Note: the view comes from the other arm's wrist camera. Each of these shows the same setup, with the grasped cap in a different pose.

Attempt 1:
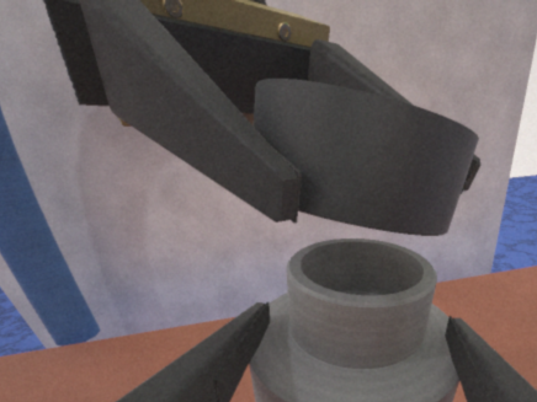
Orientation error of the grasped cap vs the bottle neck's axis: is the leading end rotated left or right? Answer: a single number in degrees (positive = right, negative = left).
-9
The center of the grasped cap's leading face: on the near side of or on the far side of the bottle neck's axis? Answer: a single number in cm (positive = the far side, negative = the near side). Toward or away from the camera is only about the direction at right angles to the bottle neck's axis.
-0.3

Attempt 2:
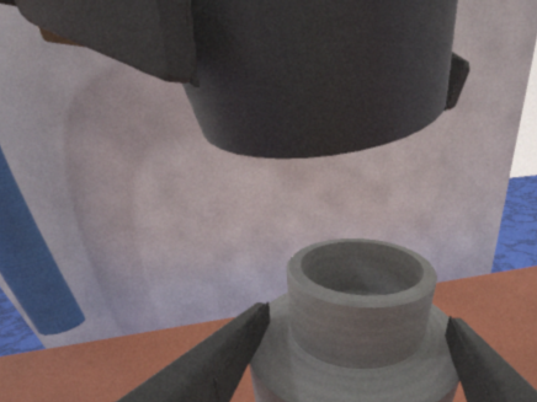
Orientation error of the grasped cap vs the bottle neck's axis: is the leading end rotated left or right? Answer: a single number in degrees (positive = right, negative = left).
8
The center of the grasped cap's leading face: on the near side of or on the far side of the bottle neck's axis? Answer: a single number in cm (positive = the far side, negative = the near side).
-0.6

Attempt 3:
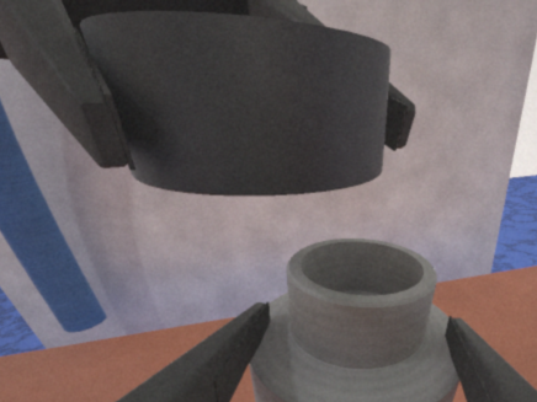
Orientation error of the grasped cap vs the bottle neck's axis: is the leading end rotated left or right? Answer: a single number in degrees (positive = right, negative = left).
2
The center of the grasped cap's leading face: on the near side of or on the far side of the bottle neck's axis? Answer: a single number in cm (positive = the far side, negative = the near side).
-0.8

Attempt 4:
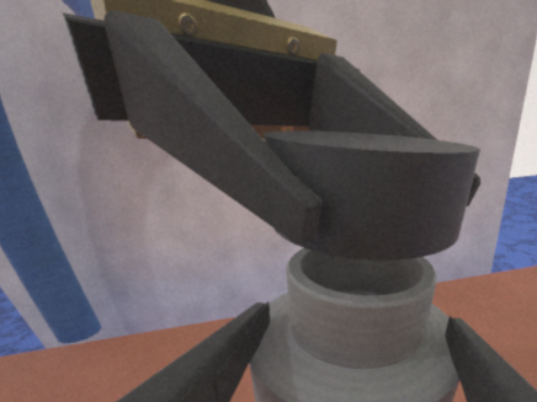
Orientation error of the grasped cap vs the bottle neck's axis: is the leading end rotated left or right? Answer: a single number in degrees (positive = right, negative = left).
0
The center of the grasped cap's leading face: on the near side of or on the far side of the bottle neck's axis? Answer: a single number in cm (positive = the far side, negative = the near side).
0.0

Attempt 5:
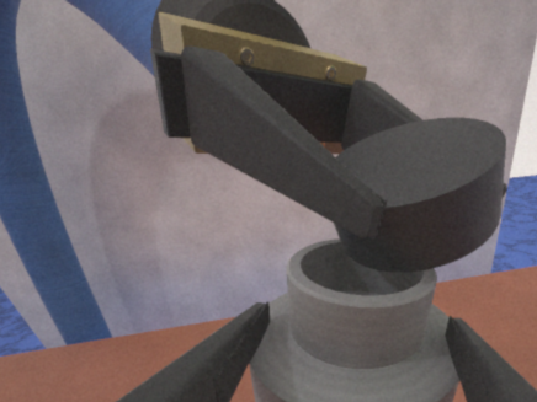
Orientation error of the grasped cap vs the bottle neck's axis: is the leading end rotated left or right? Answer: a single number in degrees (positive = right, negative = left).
17
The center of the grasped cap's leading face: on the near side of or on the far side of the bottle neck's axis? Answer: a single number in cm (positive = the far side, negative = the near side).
1.5

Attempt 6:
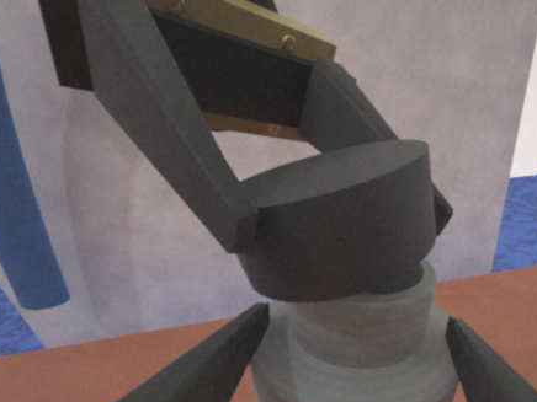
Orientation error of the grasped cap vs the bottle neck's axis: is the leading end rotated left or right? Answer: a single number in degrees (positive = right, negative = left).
16
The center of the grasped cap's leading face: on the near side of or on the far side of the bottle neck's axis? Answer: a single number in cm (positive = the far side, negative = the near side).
-0.5

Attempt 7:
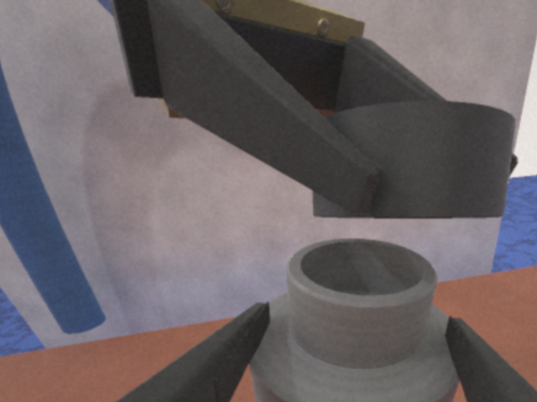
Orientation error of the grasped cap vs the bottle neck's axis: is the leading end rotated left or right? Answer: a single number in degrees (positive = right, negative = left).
5
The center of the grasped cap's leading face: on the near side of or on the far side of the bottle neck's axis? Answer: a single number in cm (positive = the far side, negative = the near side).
0.2

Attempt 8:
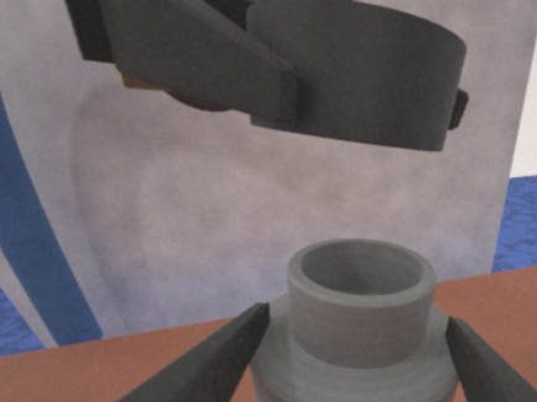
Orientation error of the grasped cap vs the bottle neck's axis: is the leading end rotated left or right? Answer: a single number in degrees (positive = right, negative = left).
-4
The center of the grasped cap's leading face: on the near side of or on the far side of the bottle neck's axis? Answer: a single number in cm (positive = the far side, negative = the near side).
0.9
